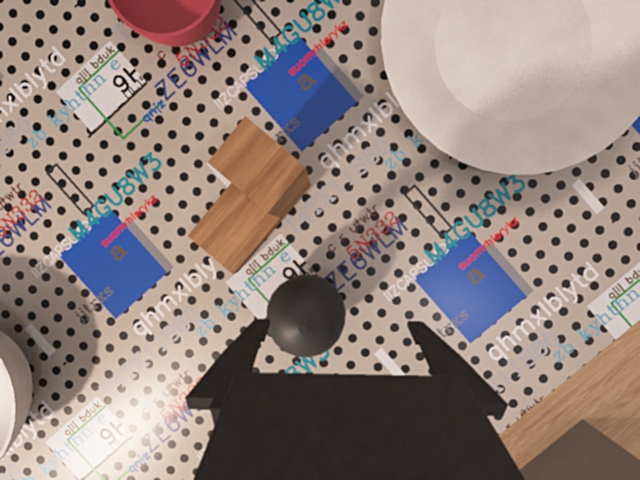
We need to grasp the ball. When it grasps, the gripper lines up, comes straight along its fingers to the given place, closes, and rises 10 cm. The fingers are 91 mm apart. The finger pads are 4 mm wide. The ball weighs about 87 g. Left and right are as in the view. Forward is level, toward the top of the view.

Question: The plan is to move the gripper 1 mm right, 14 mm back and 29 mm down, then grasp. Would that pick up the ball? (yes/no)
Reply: no
